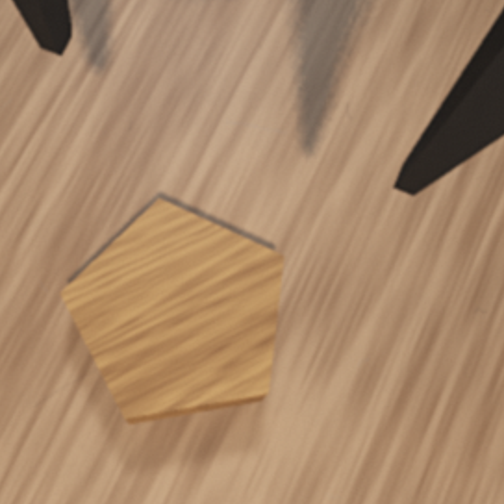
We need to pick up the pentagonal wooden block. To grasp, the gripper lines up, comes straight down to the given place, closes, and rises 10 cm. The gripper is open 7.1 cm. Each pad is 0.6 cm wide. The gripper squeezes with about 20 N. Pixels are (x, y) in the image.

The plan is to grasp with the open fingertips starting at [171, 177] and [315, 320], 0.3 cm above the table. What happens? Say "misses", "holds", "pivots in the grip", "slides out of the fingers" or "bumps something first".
slides out of the fingers
